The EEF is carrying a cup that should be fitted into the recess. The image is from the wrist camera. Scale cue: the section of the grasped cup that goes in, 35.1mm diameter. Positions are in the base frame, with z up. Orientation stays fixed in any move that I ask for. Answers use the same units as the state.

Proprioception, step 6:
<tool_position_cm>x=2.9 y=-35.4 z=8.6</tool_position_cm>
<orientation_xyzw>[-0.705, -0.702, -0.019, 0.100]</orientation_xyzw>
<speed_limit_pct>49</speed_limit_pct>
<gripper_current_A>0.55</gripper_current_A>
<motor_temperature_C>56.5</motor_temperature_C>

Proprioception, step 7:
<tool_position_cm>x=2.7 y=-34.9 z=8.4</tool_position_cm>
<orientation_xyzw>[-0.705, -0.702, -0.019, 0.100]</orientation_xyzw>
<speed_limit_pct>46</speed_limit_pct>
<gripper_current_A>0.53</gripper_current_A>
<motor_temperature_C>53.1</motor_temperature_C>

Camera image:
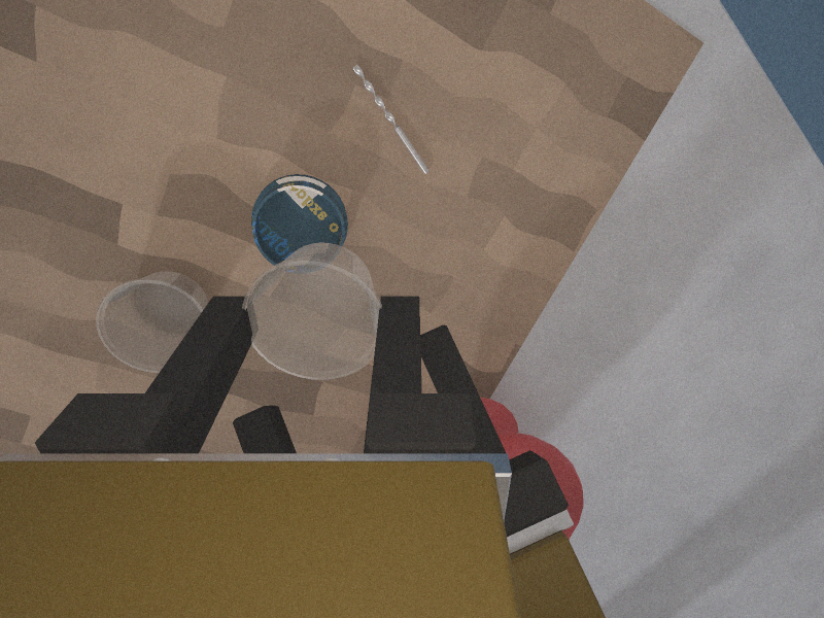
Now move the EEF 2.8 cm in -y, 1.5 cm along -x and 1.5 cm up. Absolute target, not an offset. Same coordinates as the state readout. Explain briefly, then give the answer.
Now at x=2.7 y=-34.9 z=8.4
Move by x=-1.5 y=-2.8 z=1.5
x: 2.7 - 1.5 = 1.2
y: -34.9 - 2.8 = -37.7
z: 8.4 + 1.5 = 9.9
=> x=1.2 y=-37.7 z=9.9
